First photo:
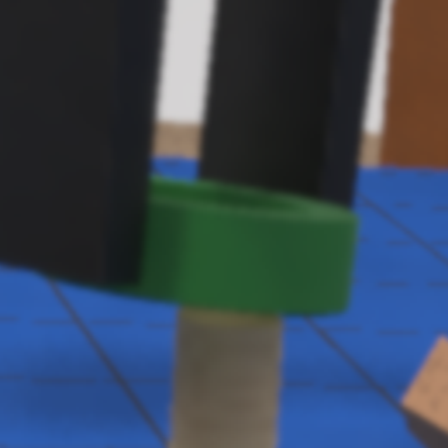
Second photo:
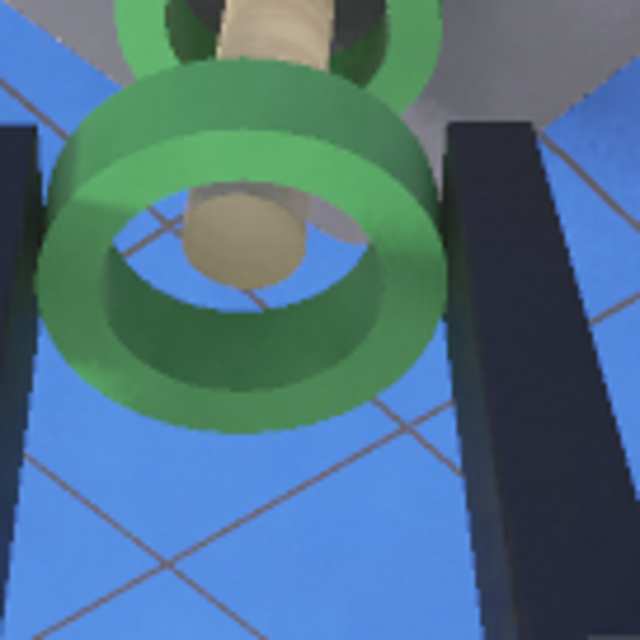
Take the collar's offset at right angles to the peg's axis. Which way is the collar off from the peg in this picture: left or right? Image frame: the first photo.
left
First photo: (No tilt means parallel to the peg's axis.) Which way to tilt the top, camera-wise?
Toward the camera.
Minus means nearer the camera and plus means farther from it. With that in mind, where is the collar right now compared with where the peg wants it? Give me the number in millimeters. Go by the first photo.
+2.6 mm
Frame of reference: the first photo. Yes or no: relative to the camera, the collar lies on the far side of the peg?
Yes
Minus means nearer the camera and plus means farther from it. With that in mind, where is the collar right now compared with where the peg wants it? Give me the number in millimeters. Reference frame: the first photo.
+2.6 mm
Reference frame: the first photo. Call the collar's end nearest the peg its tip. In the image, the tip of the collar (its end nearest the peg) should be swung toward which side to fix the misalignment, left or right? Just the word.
right
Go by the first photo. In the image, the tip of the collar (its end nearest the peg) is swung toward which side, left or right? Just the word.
left
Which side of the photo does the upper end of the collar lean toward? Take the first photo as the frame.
The right.
